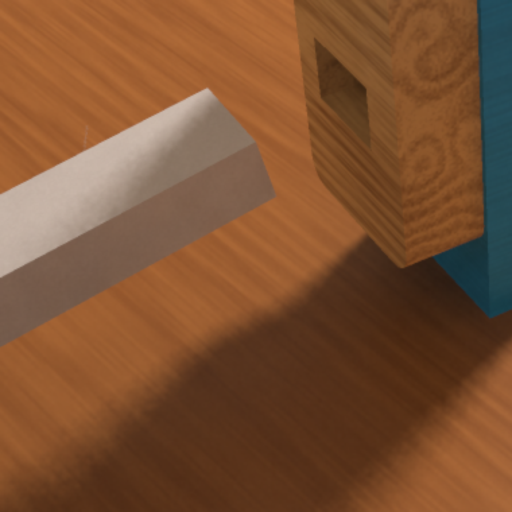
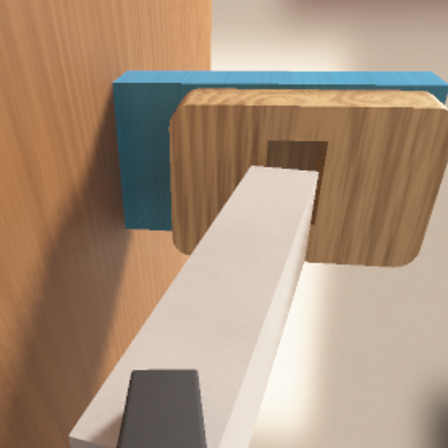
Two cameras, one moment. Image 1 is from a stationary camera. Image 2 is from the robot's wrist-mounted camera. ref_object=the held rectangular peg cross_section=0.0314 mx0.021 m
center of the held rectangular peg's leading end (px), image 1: [241, 141]
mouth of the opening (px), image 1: [342, 93]
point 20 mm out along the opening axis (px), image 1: [280, 114]
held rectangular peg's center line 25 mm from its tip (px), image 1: [164, 183]
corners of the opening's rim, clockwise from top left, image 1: [313, 36], [366, 88], [371, 150], [320, 97]
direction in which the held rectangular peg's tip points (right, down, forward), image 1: [0.82, -0.50, 0.29]
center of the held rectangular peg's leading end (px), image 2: [278, 216]
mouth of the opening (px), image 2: [292, 184]
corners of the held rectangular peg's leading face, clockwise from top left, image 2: [251, 165], [318, 171], [304, 262], [245, 254]
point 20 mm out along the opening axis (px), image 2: [293, 204]
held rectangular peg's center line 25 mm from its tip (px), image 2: [263, 249]
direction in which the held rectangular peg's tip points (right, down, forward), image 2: [0.34, -0.59, 0.73]
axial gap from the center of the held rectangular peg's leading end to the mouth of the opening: 32 mm
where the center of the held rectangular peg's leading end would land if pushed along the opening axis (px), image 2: [278, 181]
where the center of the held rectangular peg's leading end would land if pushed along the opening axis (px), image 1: [342, 106]

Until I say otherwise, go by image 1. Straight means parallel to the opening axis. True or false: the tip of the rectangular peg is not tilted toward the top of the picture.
False

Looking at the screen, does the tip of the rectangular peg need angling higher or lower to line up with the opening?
Lower

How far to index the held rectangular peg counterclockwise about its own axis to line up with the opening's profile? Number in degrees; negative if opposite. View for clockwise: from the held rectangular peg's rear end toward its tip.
0

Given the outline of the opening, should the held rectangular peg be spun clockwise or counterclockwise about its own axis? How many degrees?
0°

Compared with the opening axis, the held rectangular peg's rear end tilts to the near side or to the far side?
far side

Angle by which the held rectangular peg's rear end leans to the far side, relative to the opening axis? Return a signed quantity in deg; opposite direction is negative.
6

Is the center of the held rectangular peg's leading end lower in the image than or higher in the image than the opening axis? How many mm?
lower, 4 mm

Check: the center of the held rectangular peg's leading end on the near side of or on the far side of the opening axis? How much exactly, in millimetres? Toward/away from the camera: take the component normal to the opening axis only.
far side, 4 mm

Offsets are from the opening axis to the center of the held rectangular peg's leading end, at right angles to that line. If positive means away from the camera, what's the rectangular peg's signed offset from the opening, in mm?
+4 mm

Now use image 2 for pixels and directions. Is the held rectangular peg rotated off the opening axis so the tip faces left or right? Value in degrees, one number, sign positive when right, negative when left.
10

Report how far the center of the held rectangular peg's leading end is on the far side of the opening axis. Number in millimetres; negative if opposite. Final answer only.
-2

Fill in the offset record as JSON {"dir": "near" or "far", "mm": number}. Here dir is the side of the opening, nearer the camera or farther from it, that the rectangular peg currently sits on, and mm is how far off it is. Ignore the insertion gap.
{"dir": "near", "mm": 2}
